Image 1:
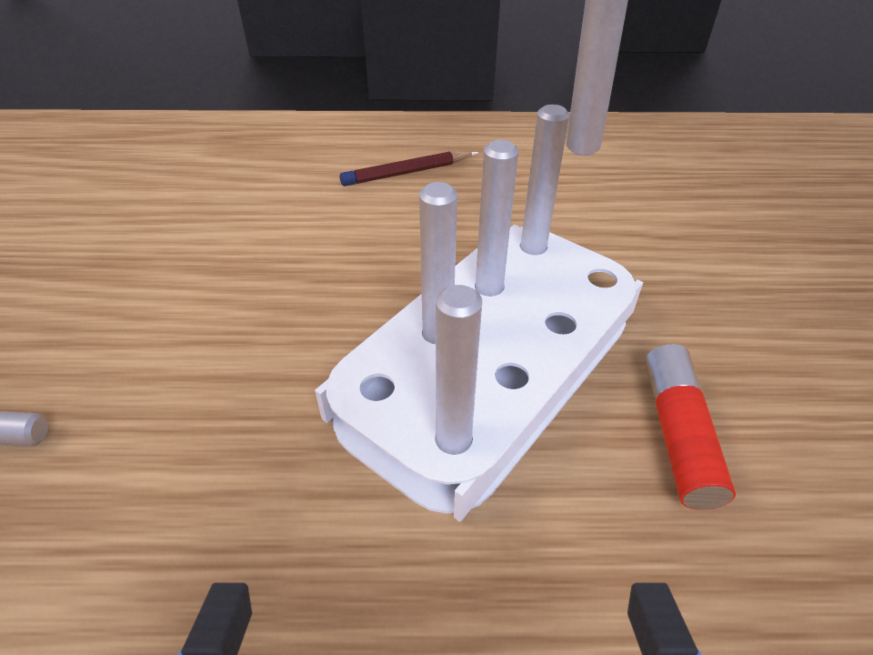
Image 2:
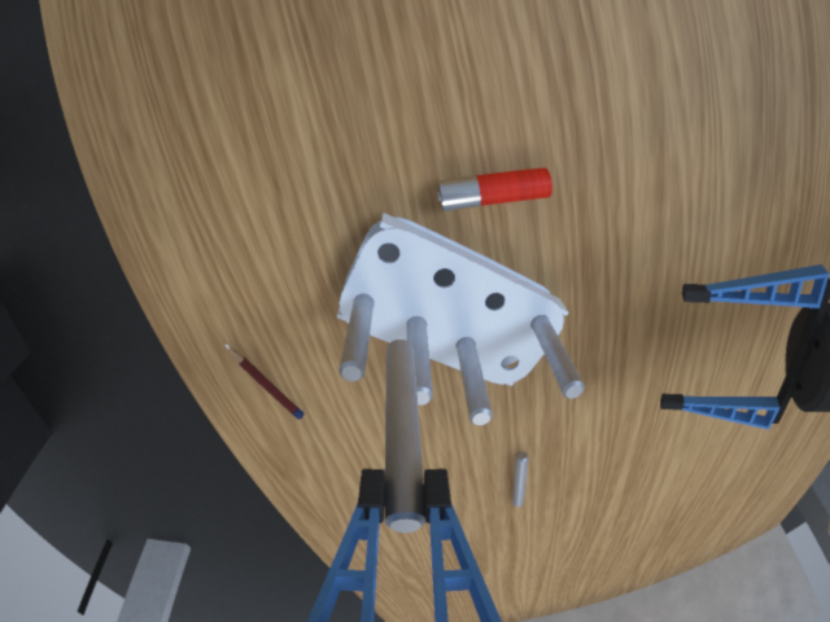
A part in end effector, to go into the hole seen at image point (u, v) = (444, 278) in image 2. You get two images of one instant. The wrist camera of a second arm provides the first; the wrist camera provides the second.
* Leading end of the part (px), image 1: (582, 149)
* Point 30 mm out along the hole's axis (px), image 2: (449, 303)
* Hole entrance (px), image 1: (560, 323)
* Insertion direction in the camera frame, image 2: [0.00, -0.51, 0.86]
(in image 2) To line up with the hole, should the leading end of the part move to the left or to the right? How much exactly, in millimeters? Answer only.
Right, 26.0 mm
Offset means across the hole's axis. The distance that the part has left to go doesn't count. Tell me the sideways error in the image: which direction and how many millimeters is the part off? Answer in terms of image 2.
Left, 26.0 mm
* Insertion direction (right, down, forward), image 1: [0.00, 0.69, 0.72]
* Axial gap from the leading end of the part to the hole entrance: 64.8 mm
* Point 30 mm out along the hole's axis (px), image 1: (572, 267)
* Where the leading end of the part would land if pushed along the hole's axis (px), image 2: (401, 283)
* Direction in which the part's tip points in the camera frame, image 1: [0.03, 0.68, 0.73]
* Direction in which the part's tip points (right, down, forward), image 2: [-0.03, -0.53, 0.84]
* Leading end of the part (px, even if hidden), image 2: (400, 348)
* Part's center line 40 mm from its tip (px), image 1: (600, 35)
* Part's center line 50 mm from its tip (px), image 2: (402, 432)
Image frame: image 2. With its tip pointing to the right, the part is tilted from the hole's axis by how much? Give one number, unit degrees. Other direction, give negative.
-1
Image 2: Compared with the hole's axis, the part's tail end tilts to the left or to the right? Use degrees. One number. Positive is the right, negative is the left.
1
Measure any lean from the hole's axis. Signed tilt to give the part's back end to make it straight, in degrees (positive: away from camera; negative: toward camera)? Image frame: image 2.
-2°
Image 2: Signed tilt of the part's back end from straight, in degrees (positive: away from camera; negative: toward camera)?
+2°
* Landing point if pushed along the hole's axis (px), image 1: (557, 281)
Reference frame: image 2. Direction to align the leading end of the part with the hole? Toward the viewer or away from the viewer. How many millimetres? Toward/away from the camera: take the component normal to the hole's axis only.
Toward, 1.1 mm
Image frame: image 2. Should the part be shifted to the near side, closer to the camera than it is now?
Yes
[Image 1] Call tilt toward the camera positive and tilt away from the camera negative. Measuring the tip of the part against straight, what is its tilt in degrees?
-2°
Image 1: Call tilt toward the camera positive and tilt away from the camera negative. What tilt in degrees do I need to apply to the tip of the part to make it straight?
+2°
